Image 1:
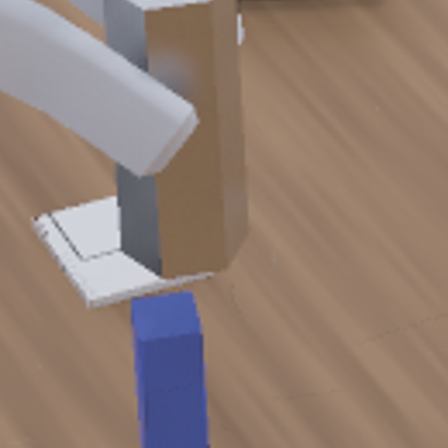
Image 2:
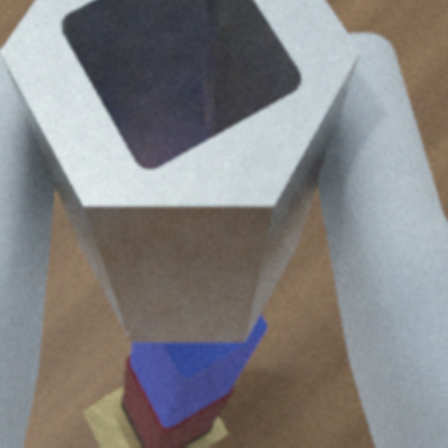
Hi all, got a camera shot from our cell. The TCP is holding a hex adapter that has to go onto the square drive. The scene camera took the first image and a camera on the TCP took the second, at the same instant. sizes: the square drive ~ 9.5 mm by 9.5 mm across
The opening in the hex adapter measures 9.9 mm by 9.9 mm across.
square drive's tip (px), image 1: (165, 315)
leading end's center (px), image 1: (185, 243)
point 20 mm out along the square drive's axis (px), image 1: (158, 211)
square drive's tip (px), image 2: (202, 309)
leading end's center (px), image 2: (188, 244)
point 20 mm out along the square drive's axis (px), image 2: (219, 260)
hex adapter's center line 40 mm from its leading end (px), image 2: (182, 94)
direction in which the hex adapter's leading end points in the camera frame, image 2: [0.00, 0.43, 0.90]
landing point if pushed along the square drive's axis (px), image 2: (180, 277)
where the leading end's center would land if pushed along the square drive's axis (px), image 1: (189, 310)

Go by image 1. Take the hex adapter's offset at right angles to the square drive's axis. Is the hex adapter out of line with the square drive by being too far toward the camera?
No

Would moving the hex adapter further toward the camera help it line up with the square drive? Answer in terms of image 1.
Yes

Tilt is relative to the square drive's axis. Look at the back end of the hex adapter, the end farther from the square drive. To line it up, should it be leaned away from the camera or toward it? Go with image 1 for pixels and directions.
Toward it

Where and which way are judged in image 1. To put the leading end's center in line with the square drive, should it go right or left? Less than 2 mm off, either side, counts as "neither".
left

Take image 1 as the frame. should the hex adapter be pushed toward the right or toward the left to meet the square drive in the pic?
toward the left

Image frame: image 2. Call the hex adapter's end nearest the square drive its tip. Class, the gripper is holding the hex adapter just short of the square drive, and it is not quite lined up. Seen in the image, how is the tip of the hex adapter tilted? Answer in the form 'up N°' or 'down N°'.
up 1.6°
